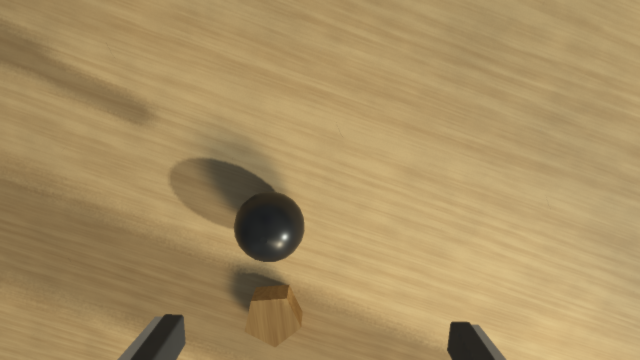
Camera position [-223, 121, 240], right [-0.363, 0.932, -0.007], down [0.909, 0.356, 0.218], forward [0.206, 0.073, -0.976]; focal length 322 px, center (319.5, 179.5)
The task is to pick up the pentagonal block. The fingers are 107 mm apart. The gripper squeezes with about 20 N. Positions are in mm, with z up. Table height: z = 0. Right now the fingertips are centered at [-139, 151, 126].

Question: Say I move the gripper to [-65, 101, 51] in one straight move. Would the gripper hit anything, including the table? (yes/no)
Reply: no

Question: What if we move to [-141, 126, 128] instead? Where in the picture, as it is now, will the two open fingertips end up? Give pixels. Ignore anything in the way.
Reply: [123, 307] and [396, 314]

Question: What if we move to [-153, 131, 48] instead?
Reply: [211, 218] and [381, 222]
